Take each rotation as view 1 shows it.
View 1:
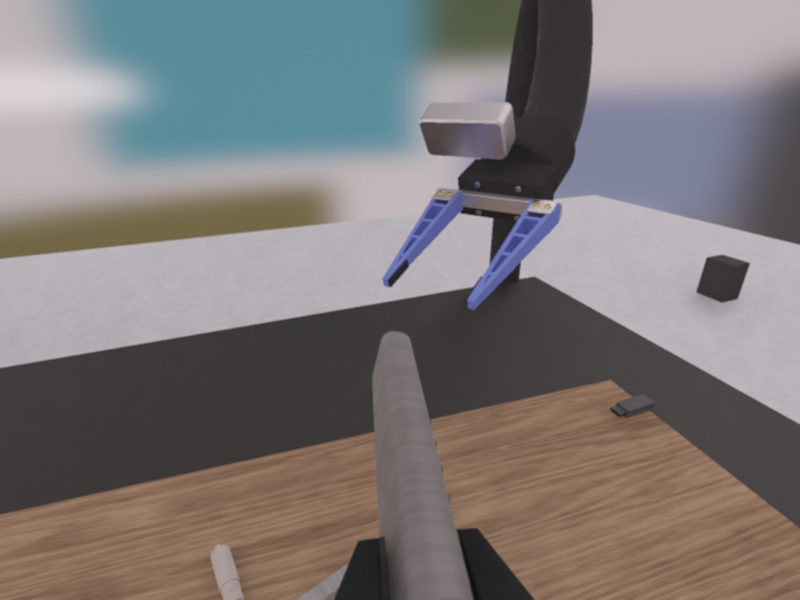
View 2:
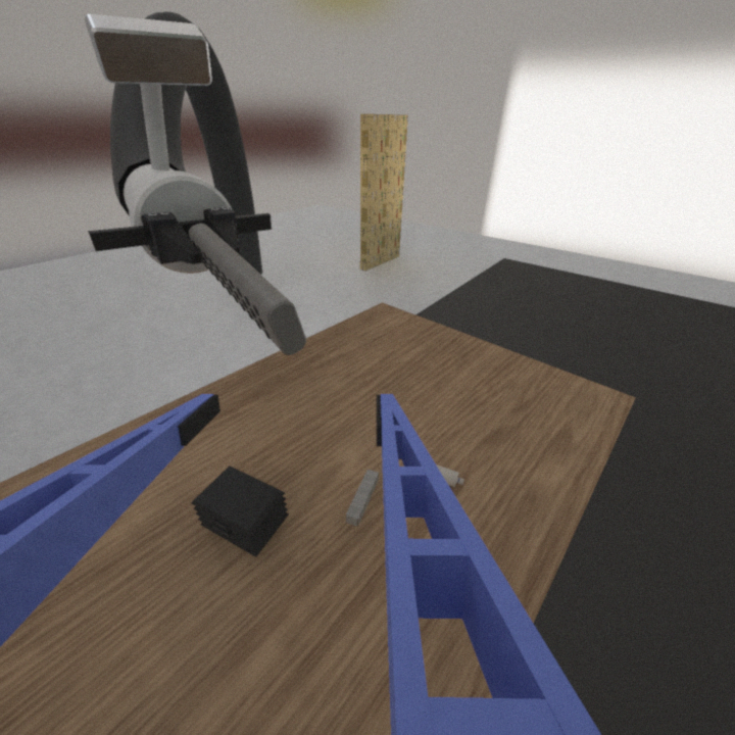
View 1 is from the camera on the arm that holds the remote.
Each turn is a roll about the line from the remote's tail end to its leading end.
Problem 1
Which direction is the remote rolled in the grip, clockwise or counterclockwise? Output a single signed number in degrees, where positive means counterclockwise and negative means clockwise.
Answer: -16
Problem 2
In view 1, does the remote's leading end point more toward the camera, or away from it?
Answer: away
